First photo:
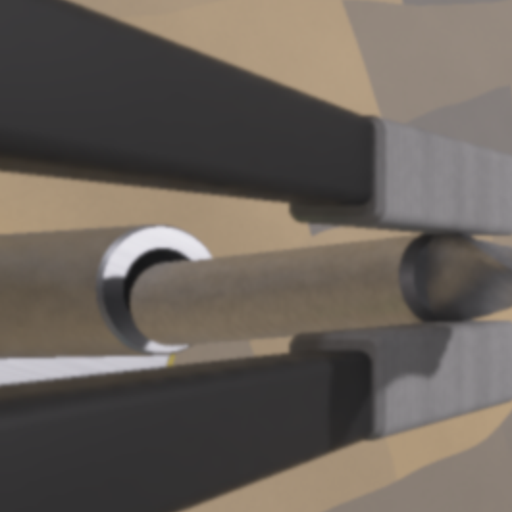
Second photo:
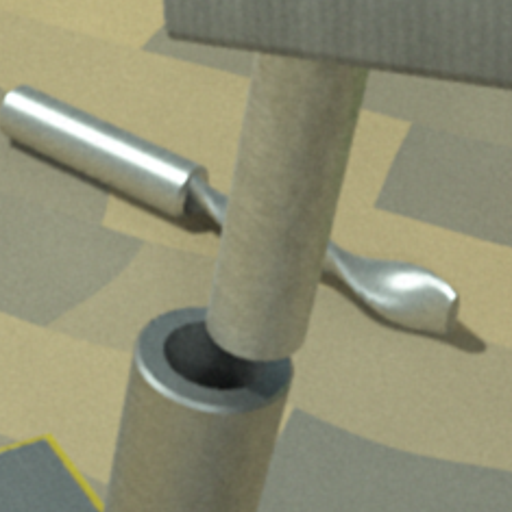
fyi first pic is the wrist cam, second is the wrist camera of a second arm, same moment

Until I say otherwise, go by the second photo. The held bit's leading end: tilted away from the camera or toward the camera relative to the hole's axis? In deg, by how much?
away, 2°

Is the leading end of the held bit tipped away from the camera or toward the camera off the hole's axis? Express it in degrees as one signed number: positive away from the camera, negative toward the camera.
2

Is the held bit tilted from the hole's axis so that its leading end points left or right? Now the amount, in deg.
right, 1°

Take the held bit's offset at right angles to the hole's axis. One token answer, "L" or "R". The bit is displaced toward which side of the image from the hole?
R

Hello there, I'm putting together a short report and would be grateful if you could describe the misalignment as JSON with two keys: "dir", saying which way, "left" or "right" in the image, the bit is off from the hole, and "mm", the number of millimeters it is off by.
{"dir": "right", "mm": 2.9}

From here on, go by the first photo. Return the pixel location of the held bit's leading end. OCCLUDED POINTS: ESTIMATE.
(164,305)

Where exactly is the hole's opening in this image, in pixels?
(164,289)

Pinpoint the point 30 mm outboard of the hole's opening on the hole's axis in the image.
(387,280)

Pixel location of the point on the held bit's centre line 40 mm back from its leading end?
(479,274)

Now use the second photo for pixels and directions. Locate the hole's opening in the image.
(214,355)

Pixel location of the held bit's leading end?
(254,333)

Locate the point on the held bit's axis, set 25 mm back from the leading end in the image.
(305,95)

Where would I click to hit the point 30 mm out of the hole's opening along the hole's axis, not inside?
(281,63)

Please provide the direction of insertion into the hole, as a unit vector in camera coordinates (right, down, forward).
[-0.15, 0.79, 0.60]

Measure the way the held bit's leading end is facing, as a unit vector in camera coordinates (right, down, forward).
[-0.12, 0.77, 0.63]

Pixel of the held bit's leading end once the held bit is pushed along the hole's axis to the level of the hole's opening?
(248,359)

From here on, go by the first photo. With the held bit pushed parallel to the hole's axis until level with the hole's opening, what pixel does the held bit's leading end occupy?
(143,306)

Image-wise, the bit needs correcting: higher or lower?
Higher

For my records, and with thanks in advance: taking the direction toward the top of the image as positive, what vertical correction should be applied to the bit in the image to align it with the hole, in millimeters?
+1.7 mm

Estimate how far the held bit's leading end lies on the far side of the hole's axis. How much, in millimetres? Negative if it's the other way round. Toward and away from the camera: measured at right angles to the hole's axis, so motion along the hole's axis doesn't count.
-2.5
